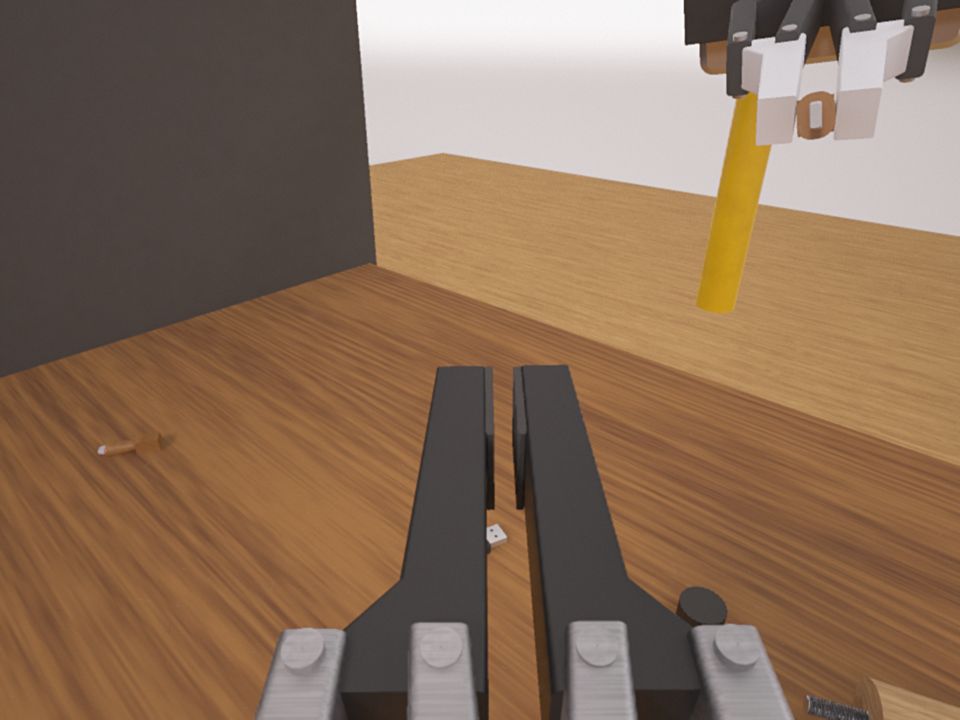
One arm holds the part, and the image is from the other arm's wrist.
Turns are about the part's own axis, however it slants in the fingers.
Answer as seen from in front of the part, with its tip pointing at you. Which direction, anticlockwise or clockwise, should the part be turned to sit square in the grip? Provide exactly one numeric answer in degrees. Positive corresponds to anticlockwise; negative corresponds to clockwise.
-6
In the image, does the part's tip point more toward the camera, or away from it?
toward
